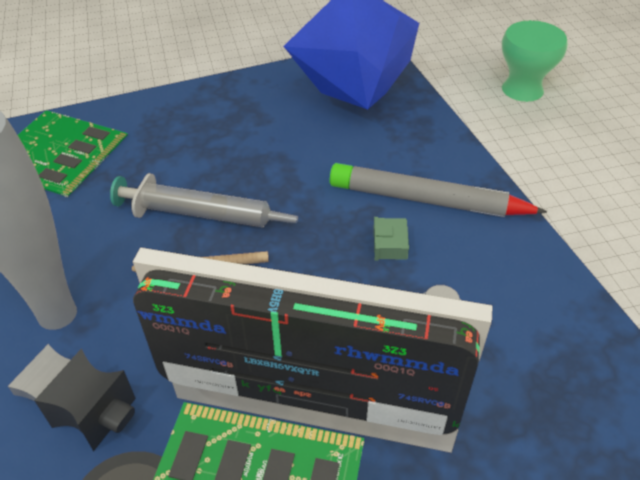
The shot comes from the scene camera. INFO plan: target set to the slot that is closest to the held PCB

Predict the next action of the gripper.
It's lined up and straight, so slide it straight in.
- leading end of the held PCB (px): (272, 420)
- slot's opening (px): (289, 360)
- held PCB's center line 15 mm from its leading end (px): (259, 464)
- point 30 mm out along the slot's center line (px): (266, 440)
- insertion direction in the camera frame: [0.21, -0.72, 0.66]
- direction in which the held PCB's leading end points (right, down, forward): [0.21, -0.72, 0.66]
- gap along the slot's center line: 23.1 mm
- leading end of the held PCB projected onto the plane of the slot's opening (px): (290, 360)
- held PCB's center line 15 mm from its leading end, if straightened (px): (259, 464)
